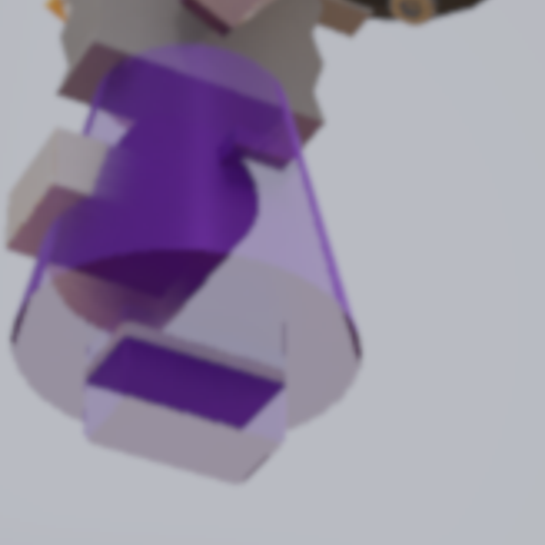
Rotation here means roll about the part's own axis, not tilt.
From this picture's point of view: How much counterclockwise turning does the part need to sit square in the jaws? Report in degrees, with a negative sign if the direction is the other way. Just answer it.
-5
